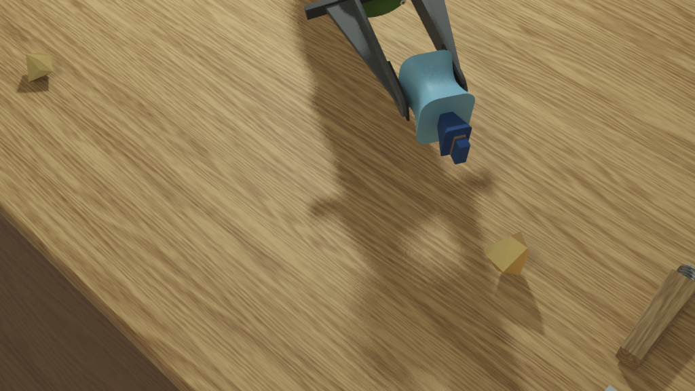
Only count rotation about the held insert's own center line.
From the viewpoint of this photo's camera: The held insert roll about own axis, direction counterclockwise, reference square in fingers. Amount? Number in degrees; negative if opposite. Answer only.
-9
